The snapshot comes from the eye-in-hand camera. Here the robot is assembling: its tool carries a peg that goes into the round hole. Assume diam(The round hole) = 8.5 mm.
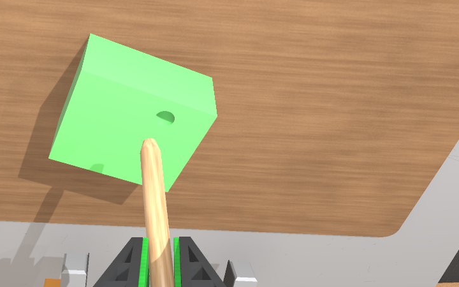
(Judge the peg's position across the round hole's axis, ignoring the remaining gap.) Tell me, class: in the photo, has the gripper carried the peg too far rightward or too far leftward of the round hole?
It has carried it too far leftward.
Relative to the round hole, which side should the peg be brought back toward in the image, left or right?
Right
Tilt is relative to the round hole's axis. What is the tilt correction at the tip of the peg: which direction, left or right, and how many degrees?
Right, 6.1°
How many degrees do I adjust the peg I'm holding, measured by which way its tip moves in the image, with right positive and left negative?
6.1°
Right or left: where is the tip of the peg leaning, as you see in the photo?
left
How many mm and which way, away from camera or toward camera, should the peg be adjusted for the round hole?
9.5 mm away from the camera.
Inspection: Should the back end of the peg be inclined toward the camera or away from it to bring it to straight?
The back end should be inclined 19.0° toward the camera.
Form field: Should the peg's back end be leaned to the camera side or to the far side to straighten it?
The back end should be leaned 19.0° to the camera side.
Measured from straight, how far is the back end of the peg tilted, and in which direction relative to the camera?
19.0°, away from the camera
